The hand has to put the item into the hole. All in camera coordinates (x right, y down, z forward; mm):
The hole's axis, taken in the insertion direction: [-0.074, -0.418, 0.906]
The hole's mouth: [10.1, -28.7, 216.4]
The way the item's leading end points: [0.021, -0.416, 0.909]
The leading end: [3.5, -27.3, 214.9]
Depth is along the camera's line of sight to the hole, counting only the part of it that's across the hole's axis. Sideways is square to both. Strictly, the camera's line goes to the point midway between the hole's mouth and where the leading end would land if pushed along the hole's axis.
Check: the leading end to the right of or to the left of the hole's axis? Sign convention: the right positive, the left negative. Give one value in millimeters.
-6.5
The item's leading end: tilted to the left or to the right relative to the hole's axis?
right
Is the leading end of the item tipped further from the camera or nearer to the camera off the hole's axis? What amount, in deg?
further, 2°
